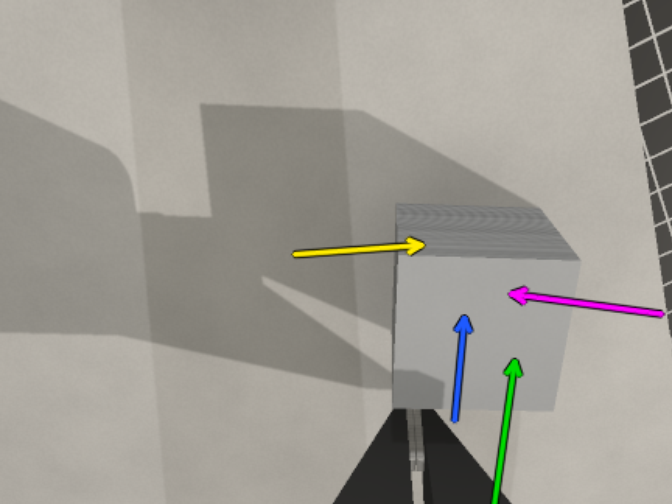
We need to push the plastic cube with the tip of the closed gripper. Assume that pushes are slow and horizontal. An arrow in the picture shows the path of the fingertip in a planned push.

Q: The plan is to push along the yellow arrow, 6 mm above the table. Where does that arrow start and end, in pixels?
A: From (294, 254) to (421, 245)

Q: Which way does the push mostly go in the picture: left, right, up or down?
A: right

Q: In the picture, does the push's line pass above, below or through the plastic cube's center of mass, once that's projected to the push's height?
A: Above it

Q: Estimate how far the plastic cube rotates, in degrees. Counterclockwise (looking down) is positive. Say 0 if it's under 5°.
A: -7
